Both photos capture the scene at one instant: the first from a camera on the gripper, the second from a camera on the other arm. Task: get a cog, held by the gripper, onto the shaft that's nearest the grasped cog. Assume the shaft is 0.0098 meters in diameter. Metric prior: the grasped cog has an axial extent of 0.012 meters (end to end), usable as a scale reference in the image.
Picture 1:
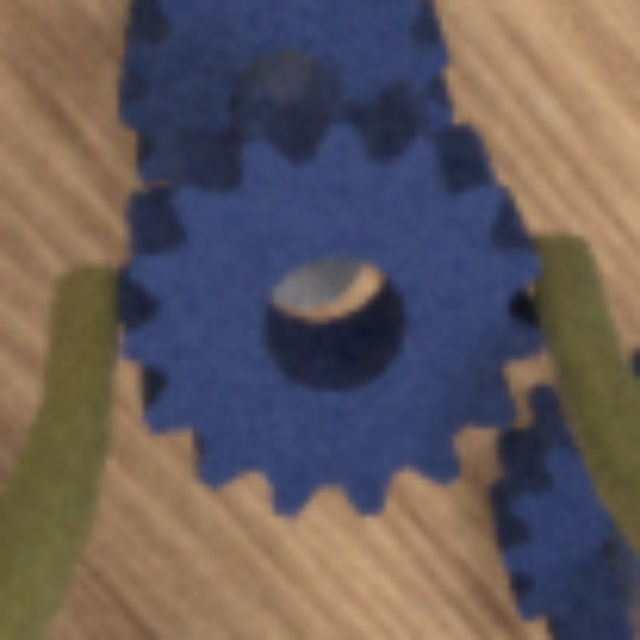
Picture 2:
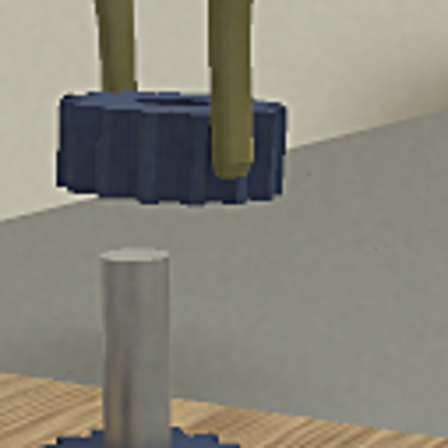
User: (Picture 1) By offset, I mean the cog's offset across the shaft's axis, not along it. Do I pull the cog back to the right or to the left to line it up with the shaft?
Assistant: left
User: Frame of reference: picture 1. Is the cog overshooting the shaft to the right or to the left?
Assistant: right
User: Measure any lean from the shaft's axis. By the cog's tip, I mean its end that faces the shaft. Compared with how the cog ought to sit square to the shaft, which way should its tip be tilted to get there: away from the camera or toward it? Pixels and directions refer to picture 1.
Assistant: Toward it
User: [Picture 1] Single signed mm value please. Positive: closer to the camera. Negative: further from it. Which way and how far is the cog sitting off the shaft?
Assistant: 4.7
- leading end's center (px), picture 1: [319, 256]
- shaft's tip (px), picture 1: [305, 255]
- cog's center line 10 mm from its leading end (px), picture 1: [332, 314]
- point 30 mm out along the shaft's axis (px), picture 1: [328, 462]
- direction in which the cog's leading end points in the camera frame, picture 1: [-0.07, -0.21, 0.97]
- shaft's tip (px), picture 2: [134, 254]
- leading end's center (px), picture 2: [168, 187]
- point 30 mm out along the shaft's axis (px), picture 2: [131, 36]
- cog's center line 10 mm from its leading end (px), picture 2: [172, 115]
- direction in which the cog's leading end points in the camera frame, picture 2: [-0.03, 0.96, 0.27]
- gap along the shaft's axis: 9.1 mm
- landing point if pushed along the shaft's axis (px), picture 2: [168, 252]
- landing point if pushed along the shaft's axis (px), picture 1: [313, 201]
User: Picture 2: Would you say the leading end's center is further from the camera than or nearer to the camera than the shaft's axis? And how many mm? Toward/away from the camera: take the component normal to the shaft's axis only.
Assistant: 1.1 mm further
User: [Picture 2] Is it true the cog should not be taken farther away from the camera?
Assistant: Yes
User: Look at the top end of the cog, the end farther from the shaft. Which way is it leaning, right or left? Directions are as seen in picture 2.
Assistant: Right
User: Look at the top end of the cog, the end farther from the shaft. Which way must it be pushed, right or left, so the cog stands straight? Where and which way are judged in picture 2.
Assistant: Left
